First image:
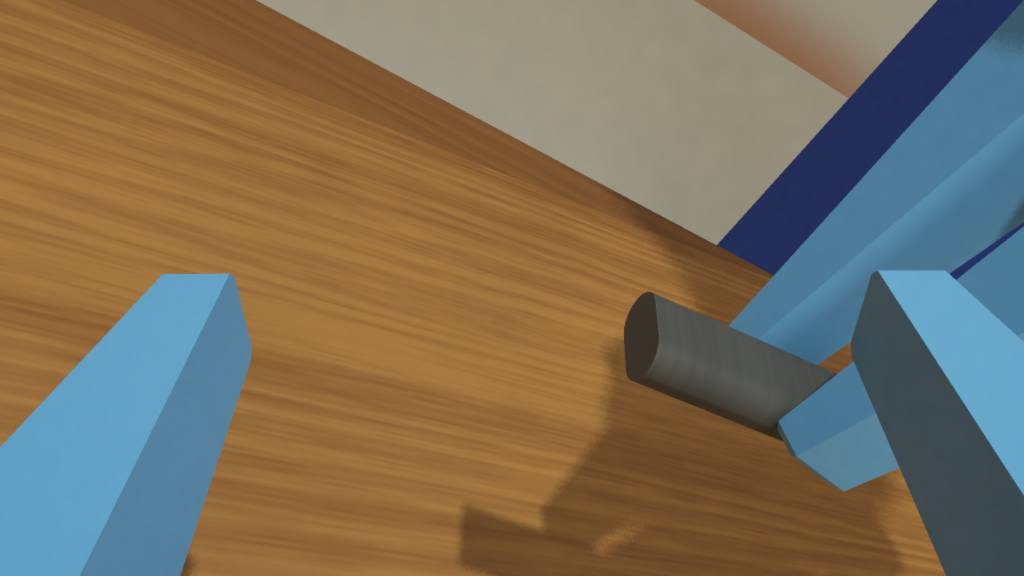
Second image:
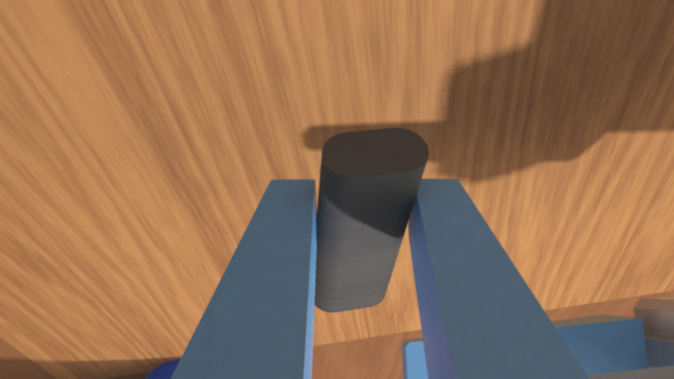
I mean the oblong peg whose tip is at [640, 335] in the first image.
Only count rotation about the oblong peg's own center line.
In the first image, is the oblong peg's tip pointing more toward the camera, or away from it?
Toward
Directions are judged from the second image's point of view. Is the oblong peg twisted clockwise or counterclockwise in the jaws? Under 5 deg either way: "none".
Counterclockwise
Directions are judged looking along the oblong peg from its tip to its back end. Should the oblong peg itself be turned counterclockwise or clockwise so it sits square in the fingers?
Counterclockwise
